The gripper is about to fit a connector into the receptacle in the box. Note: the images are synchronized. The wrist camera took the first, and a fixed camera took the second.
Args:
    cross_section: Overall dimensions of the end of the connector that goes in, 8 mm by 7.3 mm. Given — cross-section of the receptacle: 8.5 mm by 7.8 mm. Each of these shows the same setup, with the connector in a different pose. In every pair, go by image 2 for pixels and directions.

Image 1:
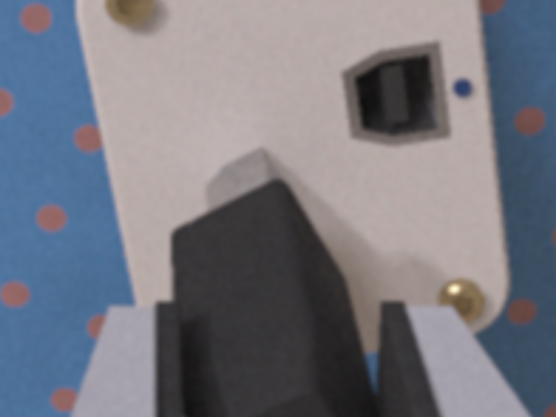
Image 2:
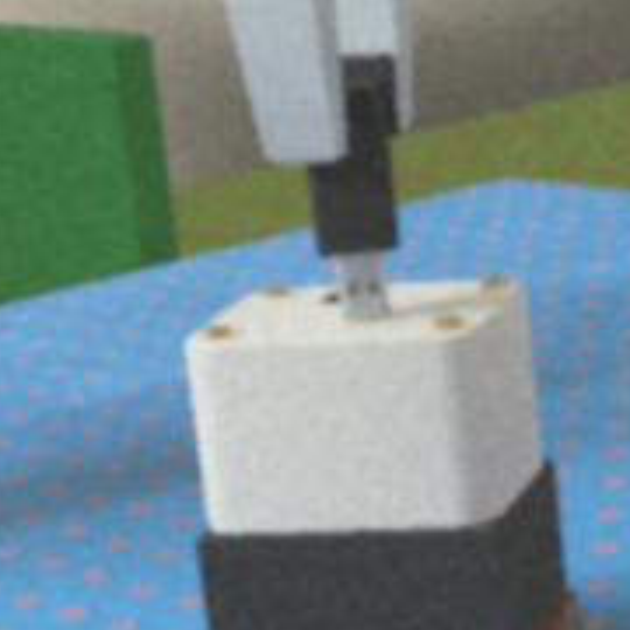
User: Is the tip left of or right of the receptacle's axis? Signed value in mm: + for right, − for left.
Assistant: 2

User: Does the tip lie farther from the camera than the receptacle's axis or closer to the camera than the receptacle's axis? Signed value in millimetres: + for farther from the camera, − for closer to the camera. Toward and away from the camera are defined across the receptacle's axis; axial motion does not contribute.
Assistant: -18

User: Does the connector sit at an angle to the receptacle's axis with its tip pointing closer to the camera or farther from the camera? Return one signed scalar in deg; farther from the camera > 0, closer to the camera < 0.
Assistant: 0

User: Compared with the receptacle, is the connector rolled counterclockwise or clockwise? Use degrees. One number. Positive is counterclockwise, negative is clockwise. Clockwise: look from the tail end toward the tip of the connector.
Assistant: 20
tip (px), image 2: (366, 317)
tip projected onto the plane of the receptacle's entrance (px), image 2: (366, 318)
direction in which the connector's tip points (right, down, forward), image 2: [0.07, 0.97, 0.22]

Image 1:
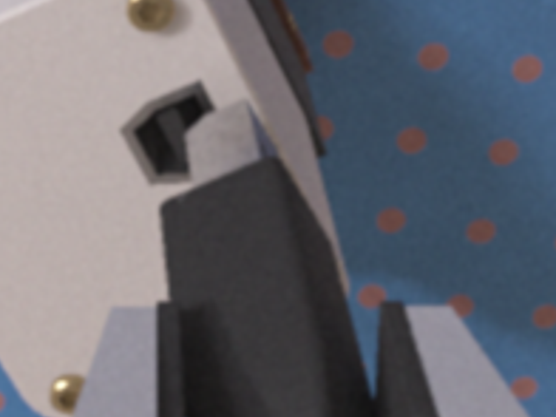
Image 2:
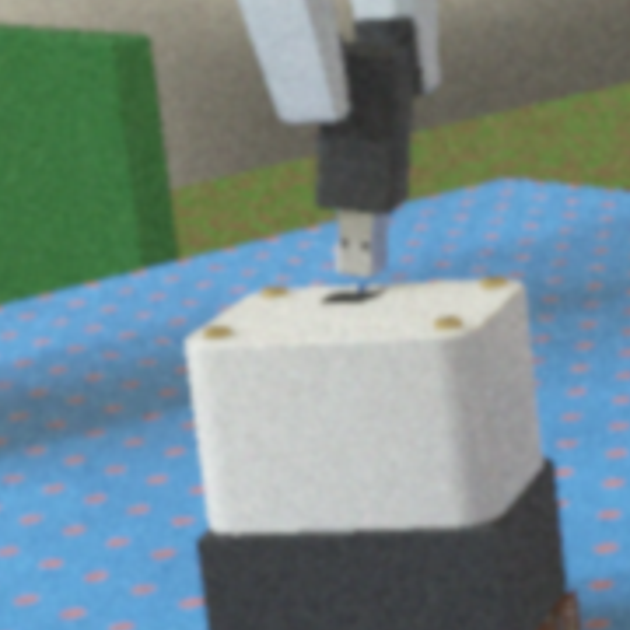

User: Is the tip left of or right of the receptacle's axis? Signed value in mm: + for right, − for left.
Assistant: 2

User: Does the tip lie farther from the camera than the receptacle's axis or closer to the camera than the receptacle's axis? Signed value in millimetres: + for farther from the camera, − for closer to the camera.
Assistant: 5

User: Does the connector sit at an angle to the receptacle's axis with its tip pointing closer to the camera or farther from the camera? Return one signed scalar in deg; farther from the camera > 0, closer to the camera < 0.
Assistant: 4

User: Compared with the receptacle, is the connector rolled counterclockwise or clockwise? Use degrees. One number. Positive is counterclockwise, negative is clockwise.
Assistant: 2
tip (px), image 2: (359, 271)
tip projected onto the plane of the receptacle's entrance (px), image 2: (361, 289)
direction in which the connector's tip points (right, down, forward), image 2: [-0.09, 0.96, 0.26]

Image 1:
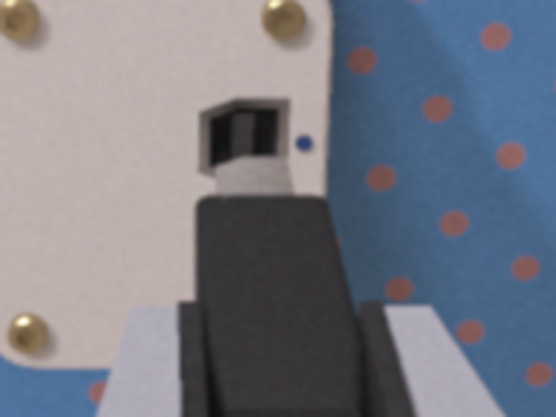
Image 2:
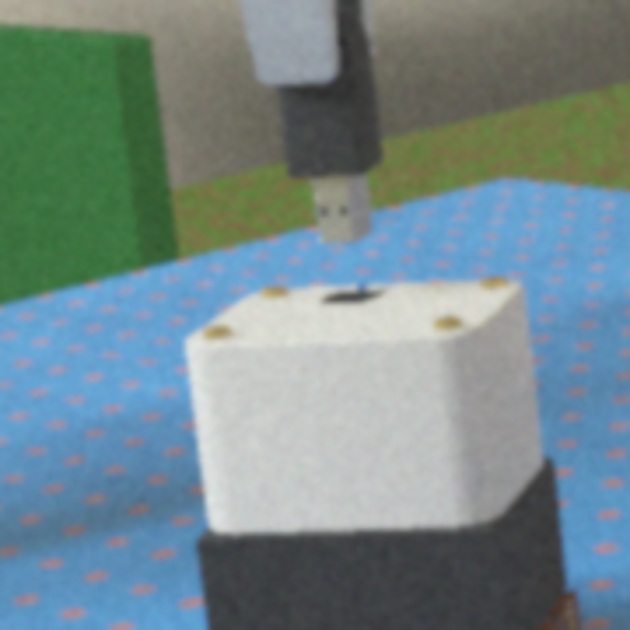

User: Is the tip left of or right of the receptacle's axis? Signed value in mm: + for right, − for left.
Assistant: 0

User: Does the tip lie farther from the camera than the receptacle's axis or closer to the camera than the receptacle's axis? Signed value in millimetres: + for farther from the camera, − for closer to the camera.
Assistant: 0

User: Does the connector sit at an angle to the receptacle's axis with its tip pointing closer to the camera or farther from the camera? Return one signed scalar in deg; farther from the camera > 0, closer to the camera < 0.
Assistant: 0

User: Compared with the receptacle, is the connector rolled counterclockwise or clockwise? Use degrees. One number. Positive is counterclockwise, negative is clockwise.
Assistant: 0
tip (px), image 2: (344, 239)
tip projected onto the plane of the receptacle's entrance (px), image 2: (351, 297)
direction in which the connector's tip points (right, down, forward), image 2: [0.07, 0.97, 0.22]
